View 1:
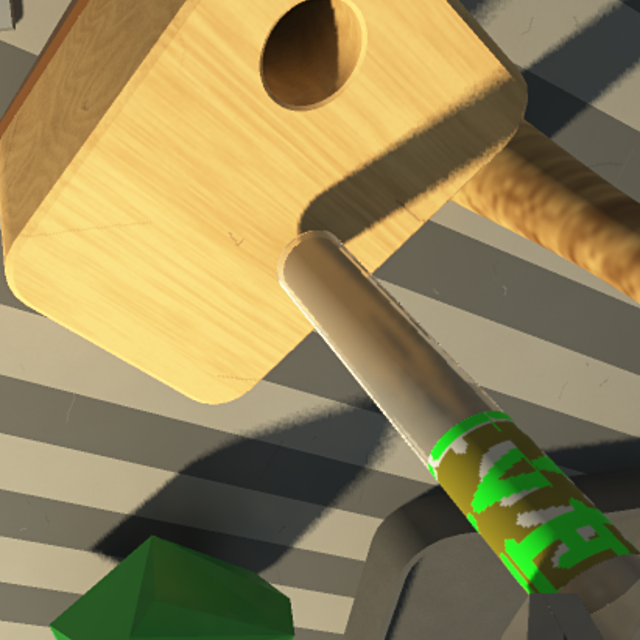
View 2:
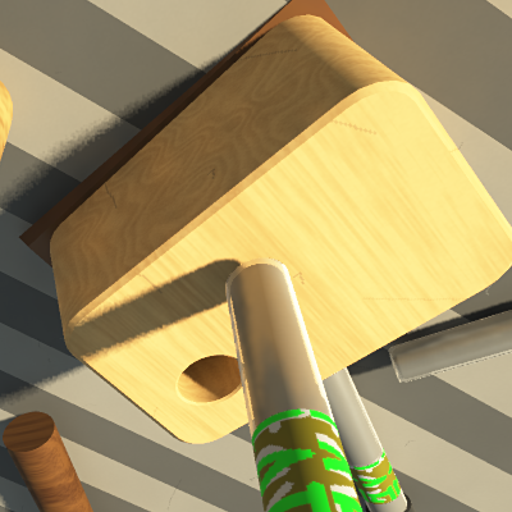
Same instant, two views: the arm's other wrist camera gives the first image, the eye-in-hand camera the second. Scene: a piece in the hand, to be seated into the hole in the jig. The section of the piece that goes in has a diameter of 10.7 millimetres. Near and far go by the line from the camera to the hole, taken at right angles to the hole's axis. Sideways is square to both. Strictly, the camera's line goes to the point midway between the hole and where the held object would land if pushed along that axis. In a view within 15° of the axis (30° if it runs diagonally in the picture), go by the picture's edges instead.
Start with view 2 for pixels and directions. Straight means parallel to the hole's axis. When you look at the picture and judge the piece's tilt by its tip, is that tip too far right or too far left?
The tip is too far right.

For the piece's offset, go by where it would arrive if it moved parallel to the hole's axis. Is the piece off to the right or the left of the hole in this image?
The right

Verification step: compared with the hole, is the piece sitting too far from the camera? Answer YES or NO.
NO

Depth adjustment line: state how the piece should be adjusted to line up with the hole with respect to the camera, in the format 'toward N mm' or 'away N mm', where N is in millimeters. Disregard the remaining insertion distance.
away 24 mm

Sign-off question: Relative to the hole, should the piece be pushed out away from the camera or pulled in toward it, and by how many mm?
Out away from the camera, 24 mm
